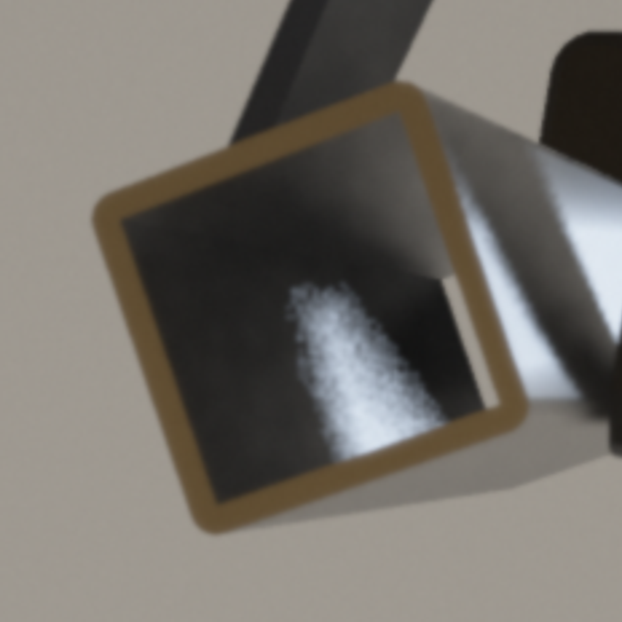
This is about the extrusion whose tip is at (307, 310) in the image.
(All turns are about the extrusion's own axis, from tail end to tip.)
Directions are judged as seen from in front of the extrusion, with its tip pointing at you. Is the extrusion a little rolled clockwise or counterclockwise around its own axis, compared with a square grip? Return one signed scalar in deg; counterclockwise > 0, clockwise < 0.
+30
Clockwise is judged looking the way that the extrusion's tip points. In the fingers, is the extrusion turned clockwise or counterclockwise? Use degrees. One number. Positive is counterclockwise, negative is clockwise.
-30
